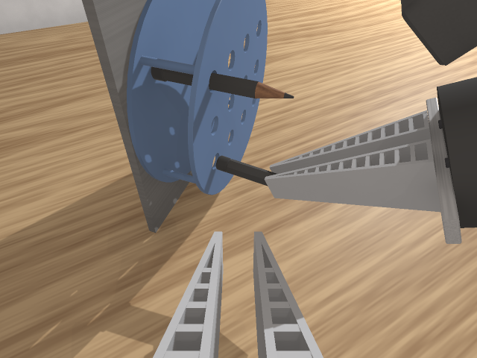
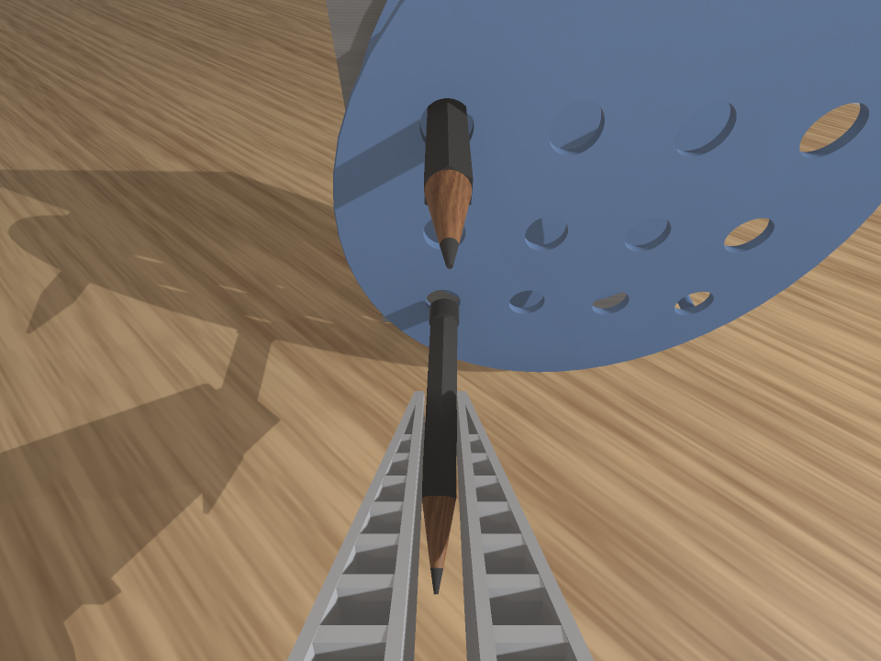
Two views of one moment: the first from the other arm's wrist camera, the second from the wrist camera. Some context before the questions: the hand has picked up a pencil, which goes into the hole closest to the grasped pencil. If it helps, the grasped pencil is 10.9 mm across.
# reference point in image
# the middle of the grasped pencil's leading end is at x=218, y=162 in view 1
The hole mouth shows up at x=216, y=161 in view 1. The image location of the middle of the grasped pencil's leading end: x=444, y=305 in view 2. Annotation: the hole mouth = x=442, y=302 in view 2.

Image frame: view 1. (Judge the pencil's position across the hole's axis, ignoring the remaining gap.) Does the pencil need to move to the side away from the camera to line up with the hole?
No
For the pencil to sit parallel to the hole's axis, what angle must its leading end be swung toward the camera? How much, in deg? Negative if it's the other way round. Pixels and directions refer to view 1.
-1
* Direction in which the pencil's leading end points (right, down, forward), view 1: [-0.93, -0.31, 0.20]
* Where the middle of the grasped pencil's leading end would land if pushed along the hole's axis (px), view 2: x=444, y=302
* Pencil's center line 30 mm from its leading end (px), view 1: x=256, y=174
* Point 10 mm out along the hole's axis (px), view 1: x=228, y=164
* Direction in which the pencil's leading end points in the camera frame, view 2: [0.03, -0.83, 0.56]
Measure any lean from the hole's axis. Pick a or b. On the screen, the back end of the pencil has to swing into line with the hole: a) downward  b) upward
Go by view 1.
b
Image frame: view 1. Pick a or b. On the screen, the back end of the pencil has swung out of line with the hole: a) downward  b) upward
a
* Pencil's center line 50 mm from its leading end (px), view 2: x=440, y=439
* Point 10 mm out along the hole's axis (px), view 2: x=443, y=322
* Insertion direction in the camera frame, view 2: [0.00, -0.79, 0.61]
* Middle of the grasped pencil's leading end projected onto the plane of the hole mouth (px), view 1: x=216, y=161
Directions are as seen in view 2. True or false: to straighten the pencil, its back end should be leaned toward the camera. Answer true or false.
true
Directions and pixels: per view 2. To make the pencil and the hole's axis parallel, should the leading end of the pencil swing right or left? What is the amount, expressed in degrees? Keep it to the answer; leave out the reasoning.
Left, 2 degrees
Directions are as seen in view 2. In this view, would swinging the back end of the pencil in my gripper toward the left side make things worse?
Yes
